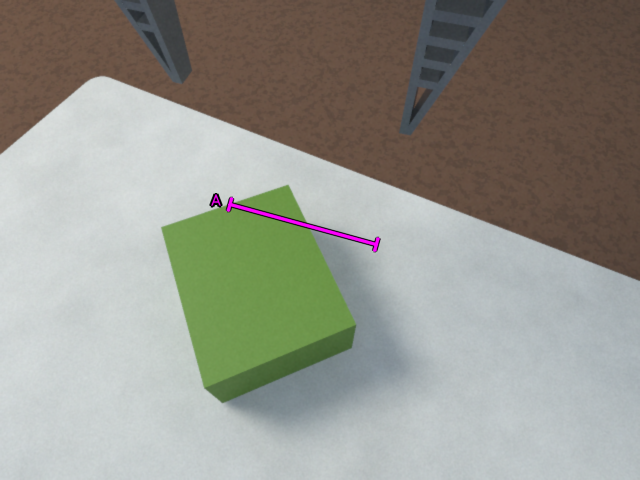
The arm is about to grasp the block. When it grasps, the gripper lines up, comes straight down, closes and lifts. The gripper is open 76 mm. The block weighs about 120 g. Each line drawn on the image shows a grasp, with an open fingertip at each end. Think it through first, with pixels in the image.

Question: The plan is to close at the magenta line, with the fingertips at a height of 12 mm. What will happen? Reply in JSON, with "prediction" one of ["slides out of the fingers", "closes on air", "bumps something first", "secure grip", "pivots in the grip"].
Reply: Open fingertips: (230, 204) and (376, 244)
Way in: clear.
The fingers overlap it by 19 mm from their tips.
They meet a corner or a slope.
That's too steep for friction to hold.
Answer: {"prediction": "slides out of the fingers"}
